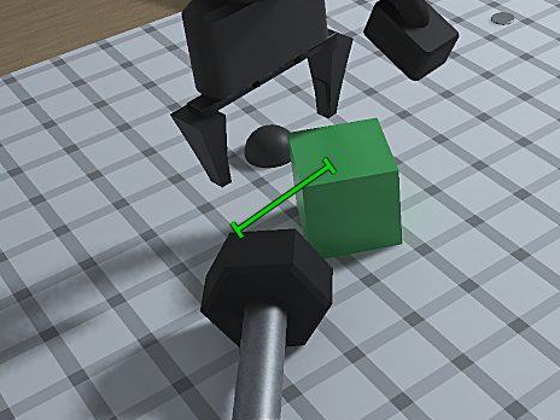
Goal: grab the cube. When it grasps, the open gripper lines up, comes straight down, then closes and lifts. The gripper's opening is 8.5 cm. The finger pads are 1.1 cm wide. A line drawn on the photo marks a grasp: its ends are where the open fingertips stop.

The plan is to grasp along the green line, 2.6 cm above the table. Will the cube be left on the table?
Yes
